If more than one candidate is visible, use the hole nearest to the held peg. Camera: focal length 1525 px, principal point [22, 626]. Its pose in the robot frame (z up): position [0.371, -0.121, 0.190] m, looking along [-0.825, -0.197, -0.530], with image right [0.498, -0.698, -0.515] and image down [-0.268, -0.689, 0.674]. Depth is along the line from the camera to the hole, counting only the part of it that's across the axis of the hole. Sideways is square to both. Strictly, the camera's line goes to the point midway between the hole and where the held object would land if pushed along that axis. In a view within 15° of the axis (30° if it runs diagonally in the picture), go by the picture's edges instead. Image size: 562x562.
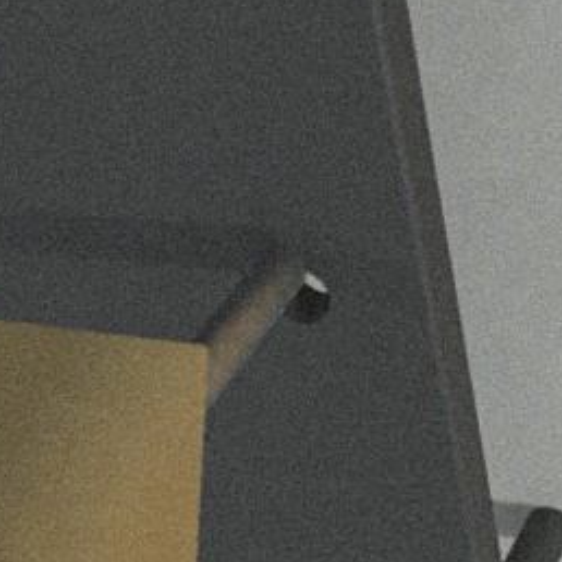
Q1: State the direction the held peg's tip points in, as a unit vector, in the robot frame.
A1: [0.00, 0.00, -1.00]
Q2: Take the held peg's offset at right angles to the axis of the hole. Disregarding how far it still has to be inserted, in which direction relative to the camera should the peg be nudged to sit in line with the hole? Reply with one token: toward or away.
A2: away
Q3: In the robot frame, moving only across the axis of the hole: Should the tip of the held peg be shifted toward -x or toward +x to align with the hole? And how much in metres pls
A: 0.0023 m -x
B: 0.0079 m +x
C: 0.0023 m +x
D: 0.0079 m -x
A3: A
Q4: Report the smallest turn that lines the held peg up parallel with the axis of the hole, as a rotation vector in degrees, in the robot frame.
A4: [0, 0, 0]
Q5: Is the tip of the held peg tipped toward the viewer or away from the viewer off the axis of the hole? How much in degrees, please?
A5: 0°
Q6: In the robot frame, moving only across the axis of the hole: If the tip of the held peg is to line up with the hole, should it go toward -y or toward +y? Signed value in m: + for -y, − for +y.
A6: +0.0033
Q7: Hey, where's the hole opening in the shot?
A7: [300, 297]
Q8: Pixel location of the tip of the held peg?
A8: [283, 264]
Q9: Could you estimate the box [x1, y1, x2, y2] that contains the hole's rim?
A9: [271, 270, 330, 324]
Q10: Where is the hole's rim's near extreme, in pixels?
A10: [315, 277]
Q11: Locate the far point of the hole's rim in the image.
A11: [285, 316]
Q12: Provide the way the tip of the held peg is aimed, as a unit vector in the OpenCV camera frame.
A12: [0.52, -0.67, 0.53]
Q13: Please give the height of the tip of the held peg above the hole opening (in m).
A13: 0.0015 m
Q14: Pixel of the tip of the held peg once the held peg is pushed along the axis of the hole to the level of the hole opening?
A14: [291, 253]
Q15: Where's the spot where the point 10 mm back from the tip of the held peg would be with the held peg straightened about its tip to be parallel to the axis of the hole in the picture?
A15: [225, 338]
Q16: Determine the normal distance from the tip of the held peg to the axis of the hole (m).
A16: 0.0040 m
